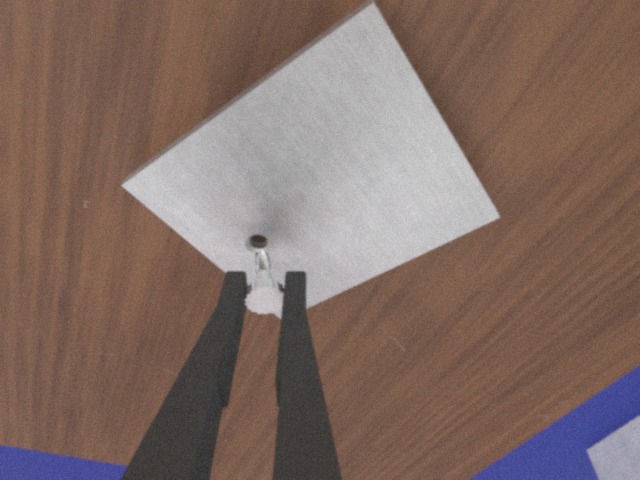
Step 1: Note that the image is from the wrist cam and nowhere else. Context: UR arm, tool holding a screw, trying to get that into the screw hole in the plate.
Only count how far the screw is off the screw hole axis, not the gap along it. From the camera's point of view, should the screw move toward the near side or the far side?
Toward the near side.
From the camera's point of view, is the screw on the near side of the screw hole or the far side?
The far side.
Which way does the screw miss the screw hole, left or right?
right
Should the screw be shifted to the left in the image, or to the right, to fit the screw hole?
It should be shifted to the left.
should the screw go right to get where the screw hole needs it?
no
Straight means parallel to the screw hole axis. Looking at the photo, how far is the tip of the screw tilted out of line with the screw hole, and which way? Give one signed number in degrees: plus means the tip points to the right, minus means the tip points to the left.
-8°
